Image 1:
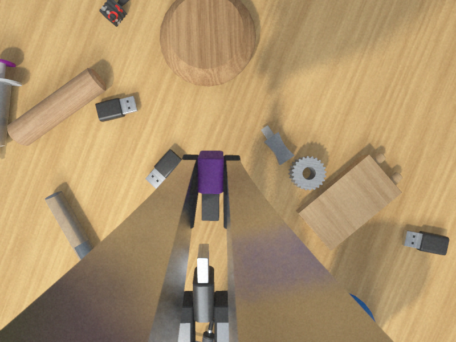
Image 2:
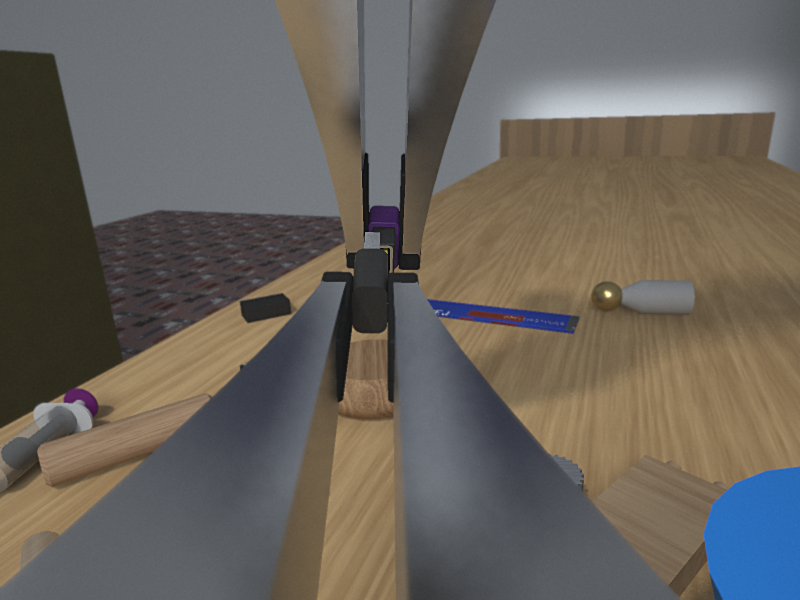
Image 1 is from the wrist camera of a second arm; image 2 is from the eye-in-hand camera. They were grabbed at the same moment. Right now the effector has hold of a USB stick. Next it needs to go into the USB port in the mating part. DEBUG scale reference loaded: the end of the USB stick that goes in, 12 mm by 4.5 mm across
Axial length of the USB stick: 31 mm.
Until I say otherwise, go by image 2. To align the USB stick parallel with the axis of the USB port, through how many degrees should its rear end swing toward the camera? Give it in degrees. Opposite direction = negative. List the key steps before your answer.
If it were straight, the USB stick would be seen about 27° from end-on
It's seen about 30° from end-on
Its rear end leans 30 - 27 = 3° away from the camera, so its tip points toward the camera
=> +3
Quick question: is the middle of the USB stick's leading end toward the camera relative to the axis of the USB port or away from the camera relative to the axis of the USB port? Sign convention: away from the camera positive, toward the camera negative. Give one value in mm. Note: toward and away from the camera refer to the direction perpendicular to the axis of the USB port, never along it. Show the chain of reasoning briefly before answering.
Image 2: tip at (372, 249), USB port at (382, 264)
Image 1: tip at (203, 250), USB port at (210, 214)
Let g be the gap along the axis, d the offset away from image 2's camera, and s the offset to the right in image 2
s ≈ -3.4 mm
In image 2 it looks -4.4 mm out along the axis: 0.48 g + 0.88 d + 0.02 s = -4.4
In image 1 it looks 15.3 mm out along the axis: 0.93 g - 0.38 d - 0.01 s = 15.3
Solving: g = 11.8 mm, d = -11.3 mm
=> -11.3
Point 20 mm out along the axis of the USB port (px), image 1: (210, 254)
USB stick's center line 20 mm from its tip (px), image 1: (204, 289)
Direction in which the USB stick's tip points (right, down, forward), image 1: [0.00, -0.96, -0.29]
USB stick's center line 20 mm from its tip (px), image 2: (370, 286)
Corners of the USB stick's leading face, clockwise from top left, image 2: (364, 231), (380, 231), (380, 266), (365, 266)
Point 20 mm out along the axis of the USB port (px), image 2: (381, 296)
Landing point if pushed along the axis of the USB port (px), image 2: (374, 232)
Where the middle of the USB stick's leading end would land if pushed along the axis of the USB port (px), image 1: (203, 225)
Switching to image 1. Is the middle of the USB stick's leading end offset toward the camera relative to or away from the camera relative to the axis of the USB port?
Toward
